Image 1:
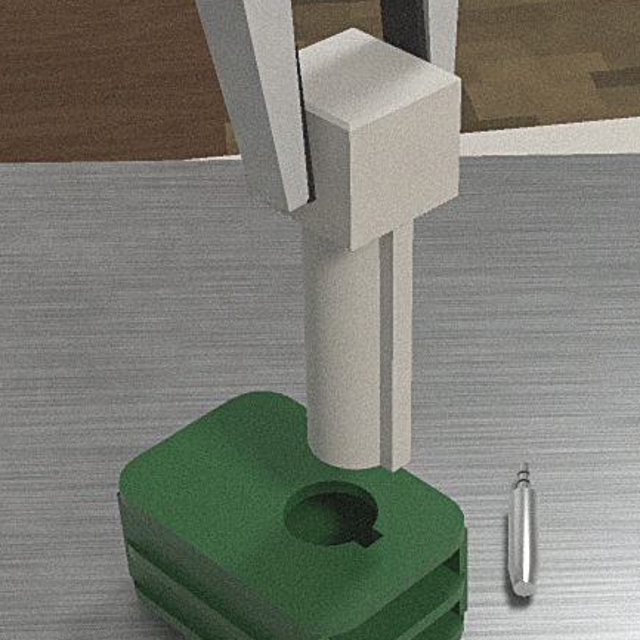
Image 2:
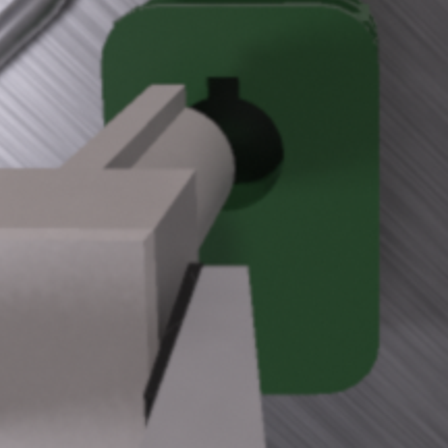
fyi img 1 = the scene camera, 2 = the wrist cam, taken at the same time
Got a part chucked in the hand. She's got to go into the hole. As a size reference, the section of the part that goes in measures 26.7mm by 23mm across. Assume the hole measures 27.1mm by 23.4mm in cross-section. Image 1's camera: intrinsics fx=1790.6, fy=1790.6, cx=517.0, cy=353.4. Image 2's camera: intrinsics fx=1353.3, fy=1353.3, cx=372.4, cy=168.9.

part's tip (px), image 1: (356,441)
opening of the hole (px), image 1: (330,512)
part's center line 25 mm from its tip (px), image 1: (355,358)
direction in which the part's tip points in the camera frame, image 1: [-0.04, 0.81, 0.59]
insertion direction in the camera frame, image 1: [-0.02, 0.79, 0.61]
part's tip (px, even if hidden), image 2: (172,165)
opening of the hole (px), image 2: (225,154)
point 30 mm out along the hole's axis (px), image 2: (207,191)
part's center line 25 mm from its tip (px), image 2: (145,200)
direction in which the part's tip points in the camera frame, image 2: [0.04, -0.23, 0.97]
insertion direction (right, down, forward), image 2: [0.00, -0.23, 0.97]
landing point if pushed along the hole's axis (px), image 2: (186,143)
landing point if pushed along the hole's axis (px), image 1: (359,501)
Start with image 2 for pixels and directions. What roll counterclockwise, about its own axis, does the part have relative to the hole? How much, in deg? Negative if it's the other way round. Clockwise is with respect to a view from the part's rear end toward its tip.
-0.3
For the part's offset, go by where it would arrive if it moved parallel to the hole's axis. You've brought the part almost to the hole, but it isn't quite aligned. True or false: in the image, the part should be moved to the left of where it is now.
False
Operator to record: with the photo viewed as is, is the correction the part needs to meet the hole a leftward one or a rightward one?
Rightward
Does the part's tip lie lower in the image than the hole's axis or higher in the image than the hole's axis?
higher
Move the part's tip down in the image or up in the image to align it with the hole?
down
